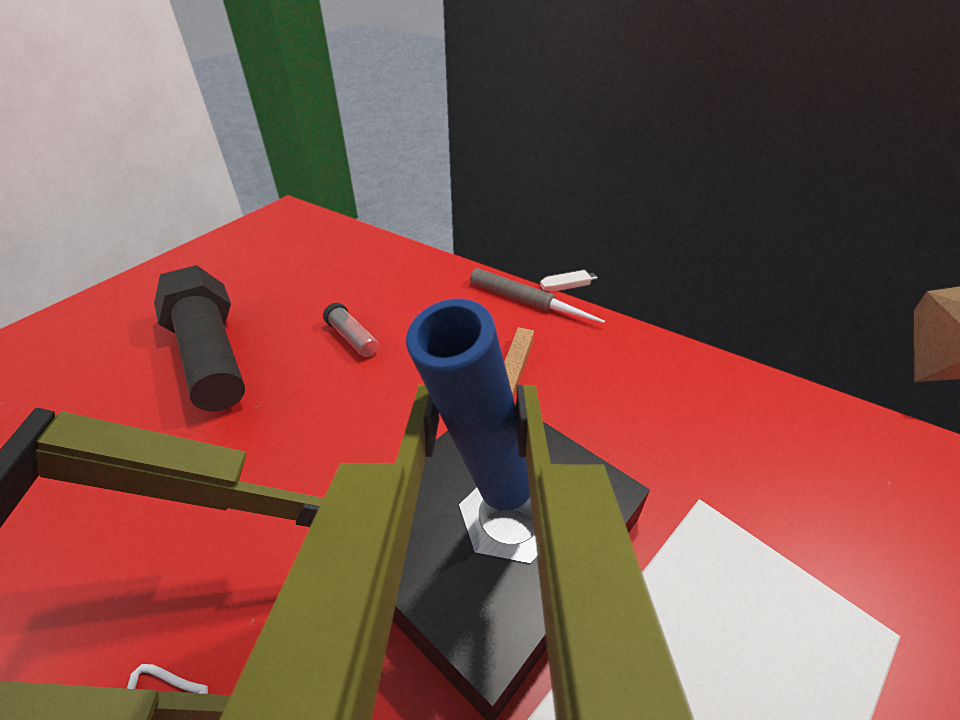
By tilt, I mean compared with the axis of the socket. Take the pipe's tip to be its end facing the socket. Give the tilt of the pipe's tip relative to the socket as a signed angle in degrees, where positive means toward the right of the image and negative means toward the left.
+9°

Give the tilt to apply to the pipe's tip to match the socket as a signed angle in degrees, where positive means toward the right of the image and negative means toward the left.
-9°

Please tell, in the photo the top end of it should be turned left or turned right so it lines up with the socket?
right

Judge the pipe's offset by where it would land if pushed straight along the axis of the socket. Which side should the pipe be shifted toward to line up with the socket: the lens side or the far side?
the far side

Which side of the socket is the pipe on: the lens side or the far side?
the lens side

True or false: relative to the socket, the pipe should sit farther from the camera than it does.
True

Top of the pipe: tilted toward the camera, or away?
Toward

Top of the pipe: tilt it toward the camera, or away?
Away

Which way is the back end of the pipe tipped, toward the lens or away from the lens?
Toward the lens

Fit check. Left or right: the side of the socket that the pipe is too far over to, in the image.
Left

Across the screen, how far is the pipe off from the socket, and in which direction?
2.7 mm to the left

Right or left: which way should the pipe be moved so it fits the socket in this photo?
right
